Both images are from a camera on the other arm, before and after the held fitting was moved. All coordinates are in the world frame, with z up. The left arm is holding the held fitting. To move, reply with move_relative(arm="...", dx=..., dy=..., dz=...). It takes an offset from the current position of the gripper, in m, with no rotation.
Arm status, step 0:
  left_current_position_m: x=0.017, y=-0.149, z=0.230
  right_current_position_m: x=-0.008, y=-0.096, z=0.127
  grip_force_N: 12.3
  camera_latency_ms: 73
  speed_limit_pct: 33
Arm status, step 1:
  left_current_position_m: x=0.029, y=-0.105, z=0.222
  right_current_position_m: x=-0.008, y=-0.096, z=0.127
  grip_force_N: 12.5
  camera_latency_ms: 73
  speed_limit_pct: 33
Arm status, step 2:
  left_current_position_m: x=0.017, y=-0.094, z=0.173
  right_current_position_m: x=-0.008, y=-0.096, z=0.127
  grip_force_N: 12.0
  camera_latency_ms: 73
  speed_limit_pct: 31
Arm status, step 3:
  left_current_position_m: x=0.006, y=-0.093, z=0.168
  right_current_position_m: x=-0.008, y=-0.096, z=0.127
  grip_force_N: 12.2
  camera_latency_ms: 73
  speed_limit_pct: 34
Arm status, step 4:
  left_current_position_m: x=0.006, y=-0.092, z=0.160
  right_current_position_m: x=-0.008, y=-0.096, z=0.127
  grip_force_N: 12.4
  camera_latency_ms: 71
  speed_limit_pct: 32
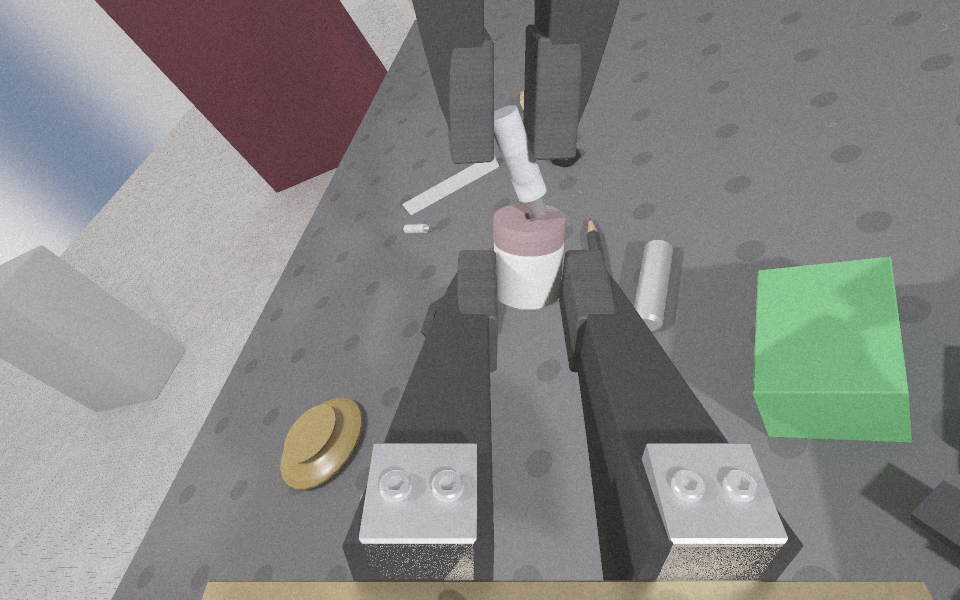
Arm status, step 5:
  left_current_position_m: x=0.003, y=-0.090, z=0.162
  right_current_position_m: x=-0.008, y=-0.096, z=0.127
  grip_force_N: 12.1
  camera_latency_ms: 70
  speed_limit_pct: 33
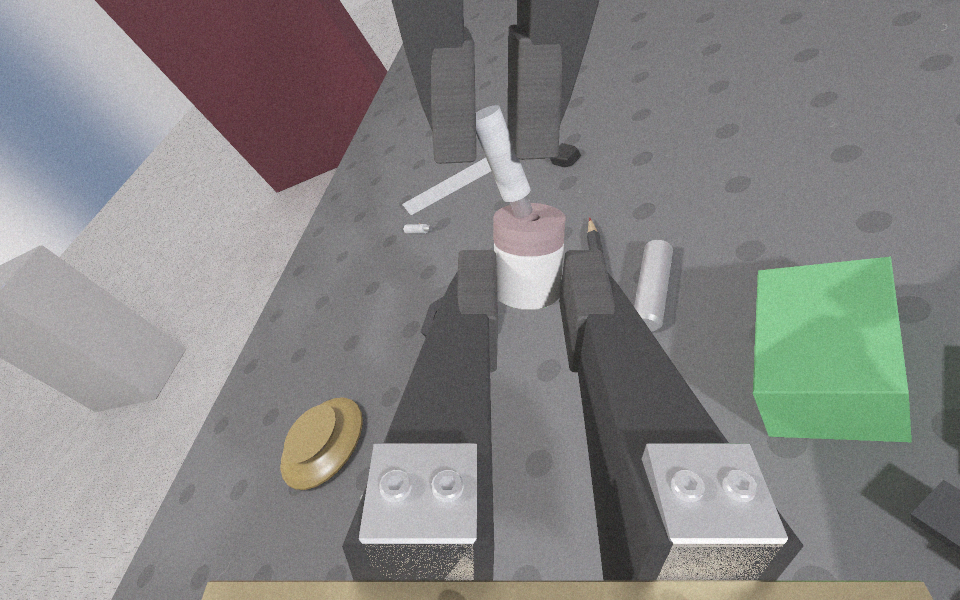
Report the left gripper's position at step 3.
x=0.006, y=-0.093, z=0.168
